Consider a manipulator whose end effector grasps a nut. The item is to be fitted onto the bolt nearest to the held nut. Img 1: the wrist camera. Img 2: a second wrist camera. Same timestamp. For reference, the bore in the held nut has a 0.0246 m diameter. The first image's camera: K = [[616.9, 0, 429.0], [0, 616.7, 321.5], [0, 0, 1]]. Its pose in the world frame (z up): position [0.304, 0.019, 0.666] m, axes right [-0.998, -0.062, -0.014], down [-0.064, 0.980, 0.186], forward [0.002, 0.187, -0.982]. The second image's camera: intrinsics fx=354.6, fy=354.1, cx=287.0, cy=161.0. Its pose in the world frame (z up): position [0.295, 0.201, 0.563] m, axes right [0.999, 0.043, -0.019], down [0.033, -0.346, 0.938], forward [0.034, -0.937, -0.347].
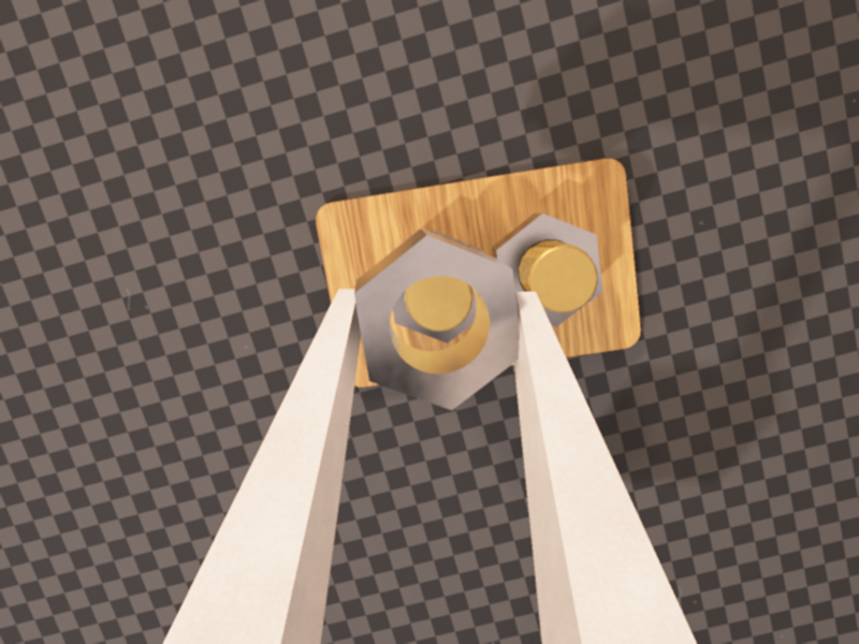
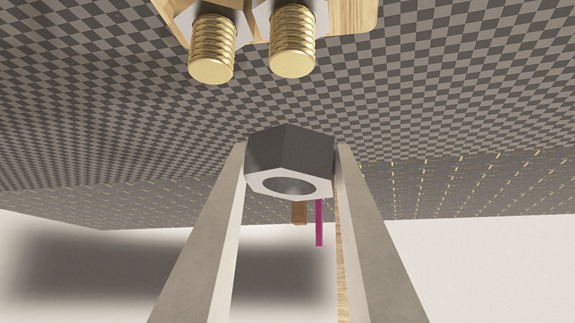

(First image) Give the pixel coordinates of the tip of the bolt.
(439, 299)

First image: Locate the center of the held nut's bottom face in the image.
(432, 308)

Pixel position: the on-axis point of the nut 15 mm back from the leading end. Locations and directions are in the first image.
(437, 320)

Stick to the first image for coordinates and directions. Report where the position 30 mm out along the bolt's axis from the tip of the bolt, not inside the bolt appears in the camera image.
(439, 314)

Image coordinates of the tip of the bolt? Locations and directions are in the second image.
(291, 65)

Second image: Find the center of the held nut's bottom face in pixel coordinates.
(294, 145)

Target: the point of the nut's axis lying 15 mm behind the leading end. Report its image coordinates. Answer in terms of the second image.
(290, 175)

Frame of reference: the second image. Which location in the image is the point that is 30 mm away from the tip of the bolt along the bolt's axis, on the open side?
(290, 119)

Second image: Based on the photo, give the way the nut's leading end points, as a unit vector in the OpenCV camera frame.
[0.12, -0.92, 0.38]

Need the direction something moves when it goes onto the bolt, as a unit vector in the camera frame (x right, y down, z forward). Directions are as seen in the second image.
[0.02, -0.94, 0.35]

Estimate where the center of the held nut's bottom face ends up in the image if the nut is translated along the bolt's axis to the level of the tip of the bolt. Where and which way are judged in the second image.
(295, 70)

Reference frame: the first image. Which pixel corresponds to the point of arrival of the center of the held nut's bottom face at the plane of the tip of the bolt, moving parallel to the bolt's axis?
(433, 288)

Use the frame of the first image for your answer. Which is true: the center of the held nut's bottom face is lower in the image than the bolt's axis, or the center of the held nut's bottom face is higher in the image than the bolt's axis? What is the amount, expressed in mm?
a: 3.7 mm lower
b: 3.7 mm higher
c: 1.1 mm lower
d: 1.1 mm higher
b

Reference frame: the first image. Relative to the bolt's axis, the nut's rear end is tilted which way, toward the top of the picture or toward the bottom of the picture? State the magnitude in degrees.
3° down

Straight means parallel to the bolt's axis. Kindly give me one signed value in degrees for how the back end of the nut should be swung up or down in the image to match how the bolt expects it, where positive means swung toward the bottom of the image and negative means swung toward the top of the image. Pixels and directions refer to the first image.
-3°
